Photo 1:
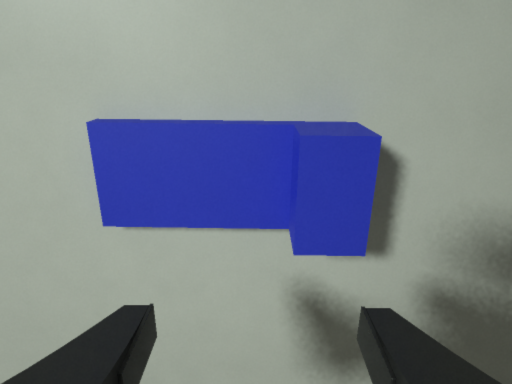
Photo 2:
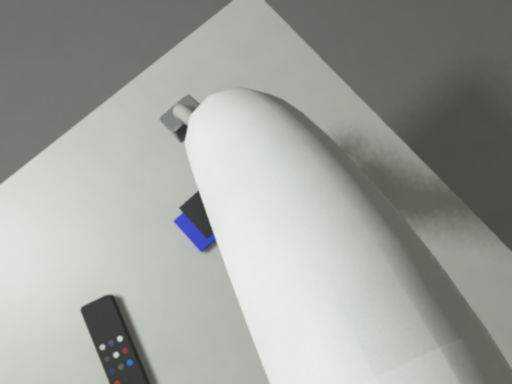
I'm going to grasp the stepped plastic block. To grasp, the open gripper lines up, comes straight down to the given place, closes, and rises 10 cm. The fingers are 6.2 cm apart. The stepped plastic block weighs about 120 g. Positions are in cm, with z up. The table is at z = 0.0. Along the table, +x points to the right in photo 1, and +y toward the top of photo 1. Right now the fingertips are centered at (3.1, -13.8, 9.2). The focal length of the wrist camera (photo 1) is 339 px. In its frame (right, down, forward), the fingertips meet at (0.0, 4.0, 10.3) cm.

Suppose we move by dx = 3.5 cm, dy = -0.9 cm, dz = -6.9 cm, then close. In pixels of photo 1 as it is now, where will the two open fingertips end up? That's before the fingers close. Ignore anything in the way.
(266, 238) and (390, 240)

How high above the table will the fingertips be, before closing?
2.4 cm

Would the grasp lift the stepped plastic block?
Yes

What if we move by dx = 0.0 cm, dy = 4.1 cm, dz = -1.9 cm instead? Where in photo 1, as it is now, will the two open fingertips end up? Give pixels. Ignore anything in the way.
(159, 172) and (355, 174)

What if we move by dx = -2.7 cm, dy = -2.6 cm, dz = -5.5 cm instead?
(138, 283) and (266, 285)
